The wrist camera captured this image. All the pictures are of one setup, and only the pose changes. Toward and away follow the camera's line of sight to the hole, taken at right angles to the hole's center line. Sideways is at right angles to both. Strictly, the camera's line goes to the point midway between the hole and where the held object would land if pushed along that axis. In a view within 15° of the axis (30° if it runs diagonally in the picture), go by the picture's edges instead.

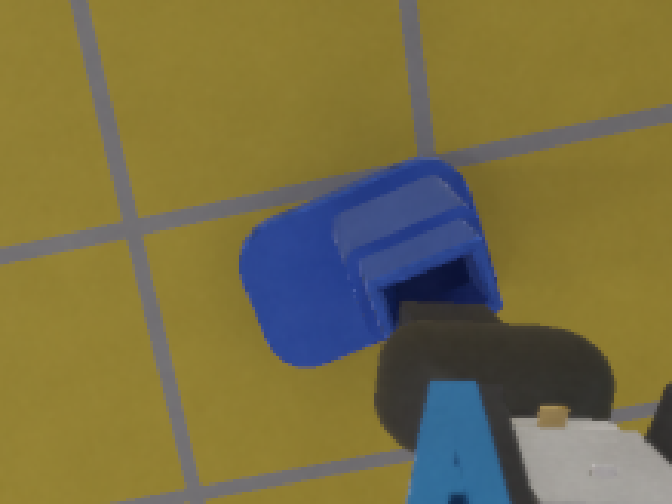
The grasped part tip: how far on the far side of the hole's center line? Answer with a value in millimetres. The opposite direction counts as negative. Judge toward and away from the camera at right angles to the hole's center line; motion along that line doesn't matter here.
1.0
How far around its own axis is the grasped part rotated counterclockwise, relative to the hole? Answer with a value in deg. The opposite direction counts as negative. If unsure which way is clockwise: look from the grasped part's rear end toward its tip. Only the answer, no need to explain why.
-25
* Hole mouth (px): (435, 296)
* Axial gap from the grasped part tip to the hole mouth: 9.1 mm

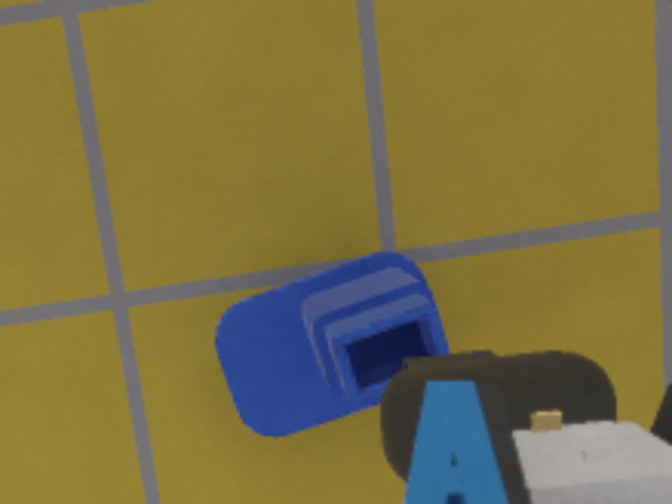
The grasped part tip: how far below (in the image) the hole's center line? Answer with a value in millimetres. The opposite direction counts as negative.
-0.8
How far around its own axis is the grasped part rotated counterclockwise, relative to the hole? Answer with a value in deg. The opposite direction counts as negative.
-13
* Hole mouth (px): (392, 354)
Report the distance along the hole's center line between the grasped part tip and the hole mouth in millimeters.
Hard to tell when looking along the axis: roughly 21 to 42 mm. A look from the side would settle it.

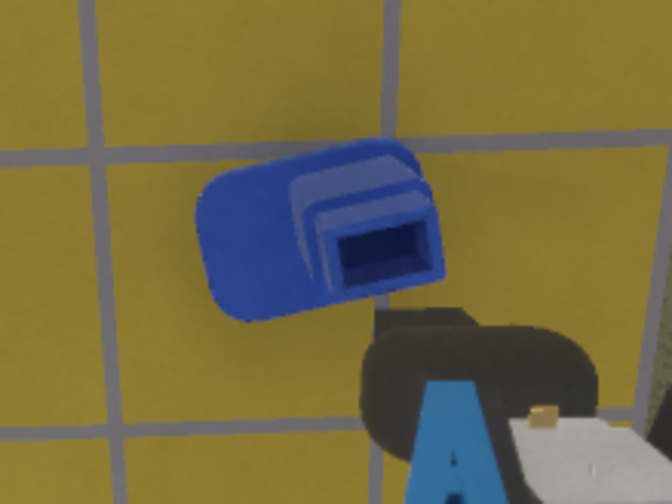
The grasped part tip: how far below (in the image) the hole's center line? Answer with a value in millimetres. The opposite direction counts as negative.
6.4
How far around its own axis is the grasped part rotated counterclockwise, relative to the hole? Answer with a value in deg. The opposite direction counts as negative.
-13
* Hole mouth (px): (385, 255)
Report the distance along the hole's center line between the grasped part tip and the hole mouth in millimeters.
Hard to tell when looking along the axis: roughly 18 to 38 mm. A look from the side would settle it.

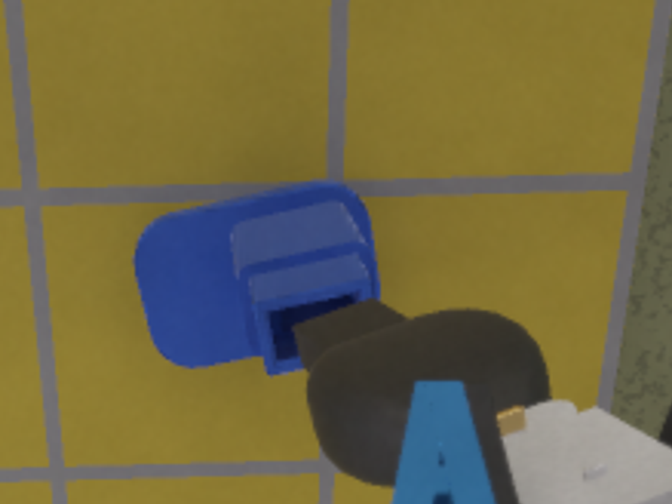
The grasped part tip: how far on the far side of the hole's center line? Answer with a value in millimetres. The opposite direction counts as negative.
-2.0
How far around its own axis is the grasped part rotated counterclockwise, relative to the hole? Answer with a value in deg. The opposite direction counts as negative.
3
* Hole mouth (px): (318, 328)
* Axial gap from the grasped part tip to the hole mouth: 10.0 mm
